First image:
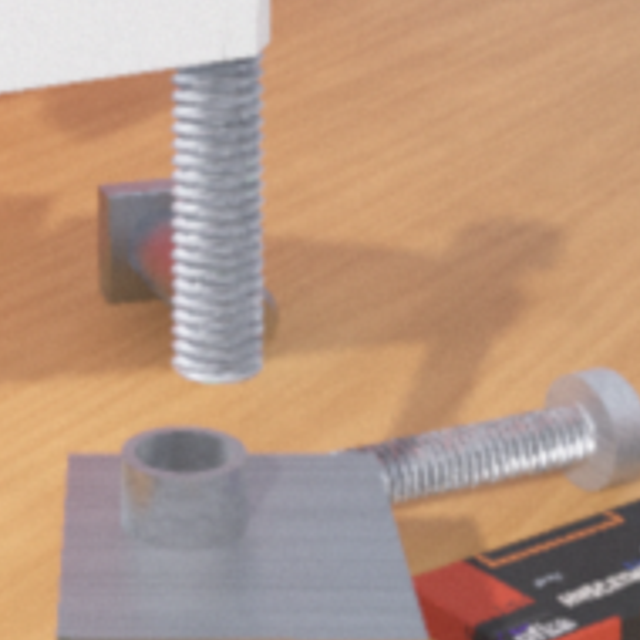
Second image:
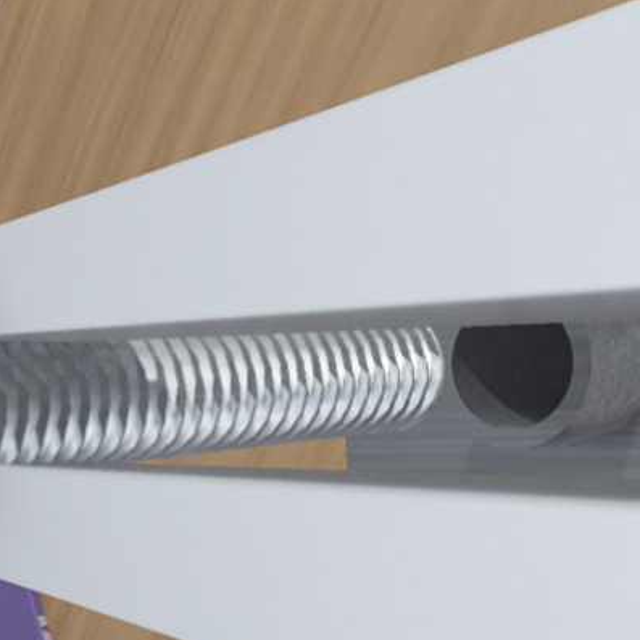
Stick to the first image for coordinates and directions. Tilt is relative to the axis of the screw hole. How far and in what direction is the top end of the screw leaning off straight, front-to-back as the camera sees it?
2° away from the camera
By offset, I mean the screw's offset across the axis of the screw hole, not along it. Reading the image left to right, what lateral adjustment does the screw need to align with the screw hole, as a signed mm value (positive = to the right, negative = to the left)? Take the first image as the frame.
-4.6 mm
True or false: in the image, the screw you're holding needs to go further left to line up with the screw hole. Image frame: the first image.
True
